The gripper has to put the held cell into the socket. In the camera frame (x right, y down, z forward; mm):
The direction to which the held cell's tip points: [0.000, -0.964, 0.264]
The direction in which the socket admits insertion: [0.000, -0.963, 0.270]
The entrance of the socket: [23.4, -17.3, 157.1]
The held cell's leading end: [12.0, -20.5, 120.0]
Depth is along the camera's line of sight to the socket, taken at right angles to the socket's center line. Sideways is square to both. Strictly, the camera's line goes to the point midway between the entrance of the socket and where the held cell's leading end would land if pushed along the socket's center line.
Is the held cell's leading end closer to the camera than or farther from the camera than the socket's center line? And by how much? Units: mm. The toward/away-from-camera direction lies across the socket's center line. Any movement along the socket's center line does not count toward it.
closer, 38 mm
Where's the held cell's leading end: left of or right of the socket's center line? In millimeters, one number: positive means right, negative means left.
-6
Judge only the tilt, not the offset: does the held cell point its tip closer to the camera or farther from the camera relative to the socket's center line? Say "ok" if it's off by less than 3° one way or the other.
ok
